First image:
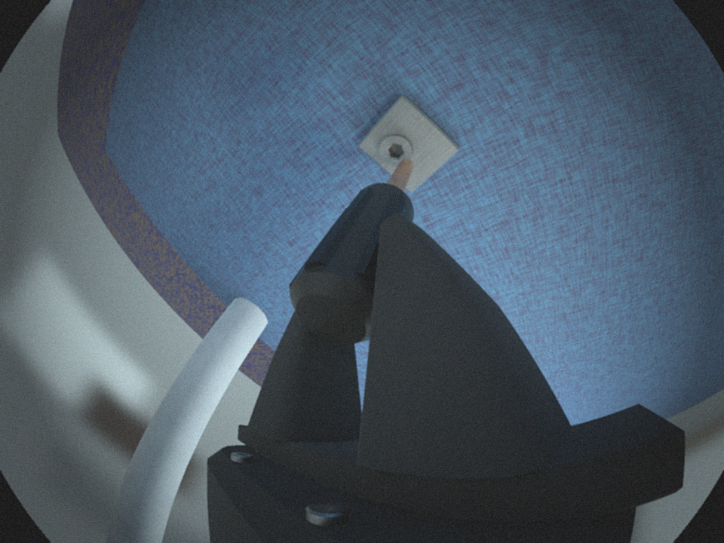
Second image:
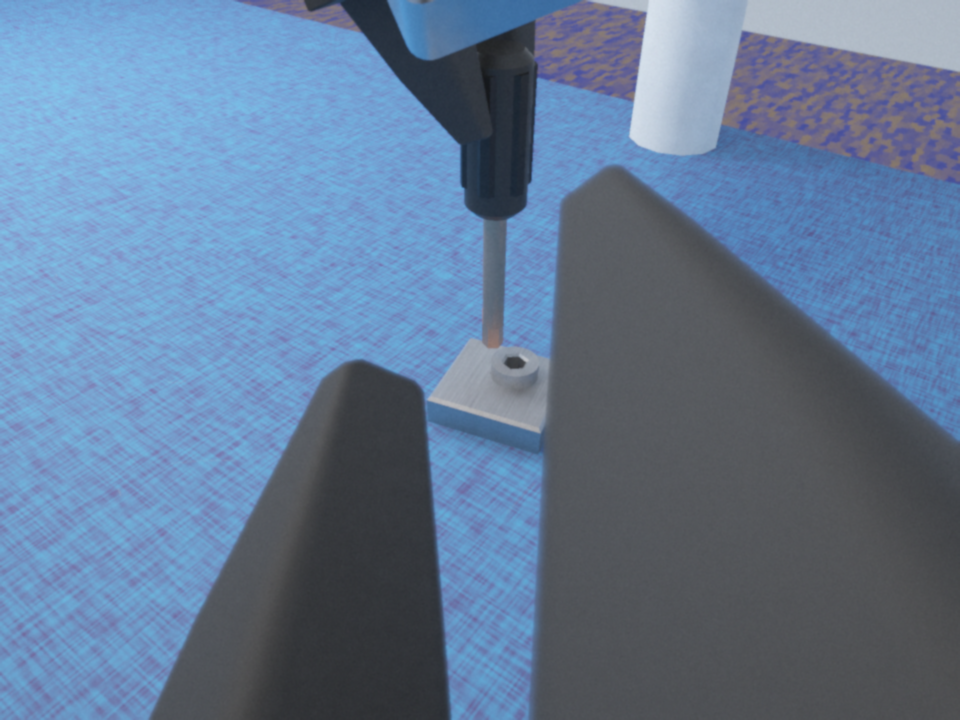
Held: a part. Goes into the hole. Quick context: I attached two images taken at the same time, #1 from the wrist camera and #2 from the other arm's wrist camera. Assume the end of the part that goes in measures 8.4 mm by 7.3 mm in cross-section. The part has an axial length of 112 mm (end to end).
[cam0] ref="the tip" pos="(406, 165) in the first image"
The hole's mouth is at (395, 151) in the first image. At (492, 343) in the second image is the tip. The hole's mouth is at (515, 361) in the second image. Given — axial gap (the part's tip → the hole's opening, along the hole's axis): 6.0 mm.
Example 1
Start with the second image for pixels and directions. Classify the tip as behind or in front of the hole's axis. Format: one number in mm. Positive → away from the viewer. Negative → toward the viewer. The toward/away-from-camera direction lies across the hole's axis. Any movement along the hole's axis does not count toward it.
2.6
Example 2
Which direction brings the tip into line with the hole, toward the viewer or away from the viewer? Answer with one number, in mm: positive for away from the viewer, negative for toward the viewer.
-2.6
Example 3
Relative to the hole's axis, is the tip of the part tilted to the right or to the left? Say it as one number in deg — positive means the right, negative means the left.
1.3
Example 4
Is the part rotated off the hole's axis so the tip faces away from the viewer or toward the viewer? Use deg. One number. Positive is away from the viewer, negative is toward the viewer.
0.9
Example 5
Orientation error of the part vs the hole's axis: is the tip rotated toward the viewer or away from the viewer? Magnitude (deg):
away, 0.9°
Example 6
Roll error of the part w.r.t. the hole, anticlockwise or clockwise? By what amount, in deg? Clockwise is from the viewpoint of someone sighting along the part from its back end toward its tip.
clockwise, 5.5°
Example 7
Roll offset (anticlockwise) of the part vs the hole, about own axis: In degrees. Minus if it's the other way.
-5.5
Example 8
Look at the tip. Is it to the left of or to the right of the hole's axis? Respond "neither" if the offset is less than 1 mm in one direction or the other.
left
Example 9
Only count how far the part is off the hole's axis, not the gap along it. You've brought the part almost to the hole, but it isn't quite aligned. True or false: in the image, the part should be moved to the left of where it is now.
False
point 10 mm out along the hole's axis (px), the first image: (391, 155)
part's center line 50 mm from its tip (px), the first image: (389, 199)
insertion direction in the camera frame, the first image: [0.31, -0.62, 0.72]
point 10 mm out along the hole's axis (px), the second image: (516, 340)
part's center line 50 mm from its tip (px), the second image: (494, 231)
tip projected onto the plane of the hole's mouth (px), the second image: (491, 355)
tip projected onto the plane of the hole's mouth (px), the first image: (408, 162)
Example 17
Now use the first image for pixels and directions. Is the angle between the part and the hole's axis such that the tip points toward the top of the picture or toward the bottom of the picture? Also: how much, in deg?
down, 0.4°
